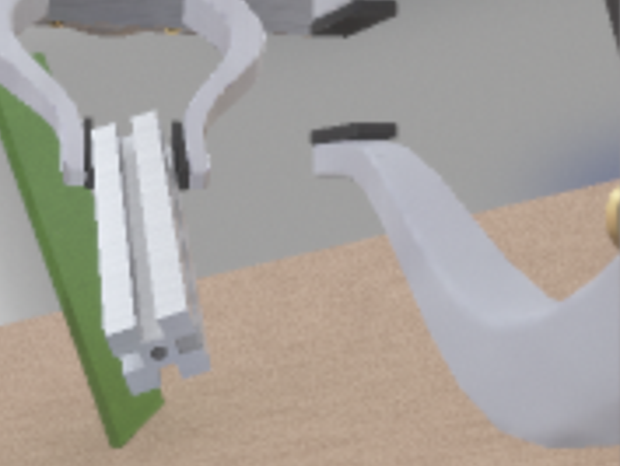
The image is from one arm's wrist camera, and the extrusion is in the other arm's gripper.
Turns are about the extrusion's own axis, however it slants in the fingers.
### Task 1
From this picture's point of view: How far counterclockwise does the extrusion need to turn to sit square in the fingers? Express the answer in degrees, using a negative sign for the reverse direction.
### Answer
-23
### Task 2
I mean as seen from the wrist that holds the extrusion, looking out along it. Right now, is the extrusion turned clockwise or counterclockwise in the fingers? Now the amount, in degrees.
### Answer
Clockwise, 23°
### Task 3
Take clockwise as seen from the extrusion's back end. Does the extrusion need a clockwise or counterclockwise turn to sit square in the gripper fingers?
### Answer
Counterclockwise
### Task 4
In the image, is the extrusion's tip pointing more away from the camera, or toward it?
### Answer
Toward
